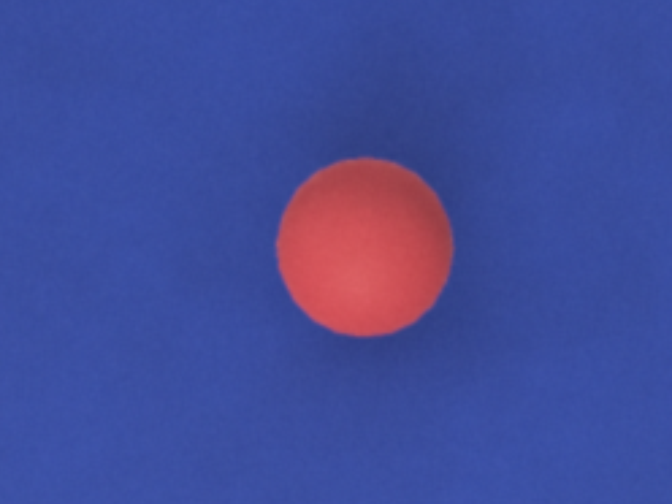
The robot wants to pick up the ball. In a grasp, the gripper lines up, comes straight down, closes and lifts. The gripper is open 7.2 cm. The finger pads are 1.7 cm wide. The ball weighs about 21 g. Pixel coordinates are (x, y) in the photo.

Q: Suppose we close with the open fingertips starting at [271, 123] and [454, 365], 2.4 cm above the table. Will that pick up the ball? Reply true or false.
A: true
